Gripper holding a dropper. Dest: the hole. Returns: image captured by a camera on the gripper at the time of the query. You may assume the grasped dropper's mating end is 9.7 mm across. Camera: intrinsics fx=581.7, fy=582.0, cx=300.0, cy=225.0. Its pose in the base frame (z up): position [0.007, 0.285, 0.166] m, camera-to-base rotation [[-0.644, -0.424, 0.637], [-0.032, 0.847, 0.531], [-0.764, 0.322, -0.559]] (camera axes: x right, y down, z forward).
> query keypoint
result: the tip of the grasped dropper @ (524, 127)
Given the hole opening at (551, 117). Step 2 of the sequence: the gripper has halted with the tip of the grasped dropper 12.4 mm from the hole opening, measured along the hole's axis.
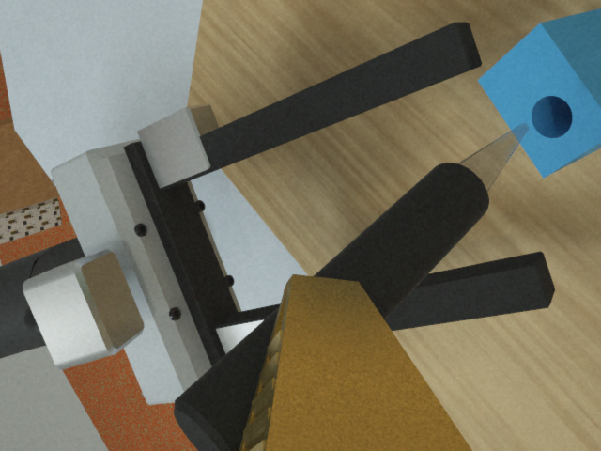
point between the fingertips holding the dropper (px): (303, 307)
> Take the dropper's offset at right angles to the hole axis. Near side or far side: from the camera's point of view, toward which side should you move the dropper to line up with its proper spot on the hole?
Far side
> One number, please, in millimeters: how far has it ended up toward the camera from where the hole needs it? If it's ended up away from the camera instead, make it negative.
+0.7 mm
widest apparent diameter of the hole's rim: 43 px
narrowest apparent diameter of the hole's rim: 40 px
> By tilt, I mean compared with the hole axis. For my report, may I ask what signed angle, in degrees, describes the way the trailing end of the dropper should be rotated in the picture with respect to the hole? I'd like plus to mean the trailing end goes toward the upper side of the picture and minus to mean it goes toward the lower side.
+14°
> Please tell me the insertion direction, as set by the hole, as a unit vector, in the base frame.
[0.00, 0.00, -1.00]
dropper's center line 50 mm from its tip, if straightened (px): (368, 191)
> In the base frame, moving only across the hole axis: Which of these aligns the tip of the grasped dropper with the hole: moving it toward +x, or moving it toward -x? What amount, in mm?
+x, 0.3 mm
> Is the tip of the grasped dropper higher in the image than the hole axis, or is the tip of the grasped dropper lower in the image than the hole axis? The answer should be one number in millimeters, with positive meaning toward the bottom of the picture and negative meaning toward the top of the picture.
-0.3
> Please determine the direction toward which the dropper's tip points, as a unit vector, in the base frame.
[0.13, -0.20, -0.97]
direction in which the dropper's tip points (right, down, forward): [0.66, -0.54, 0.52]
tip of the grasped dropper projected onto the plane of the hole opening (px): (553, 115)
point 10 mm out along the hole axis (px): (528, 126)
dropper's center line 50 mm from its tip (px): (395, 252)
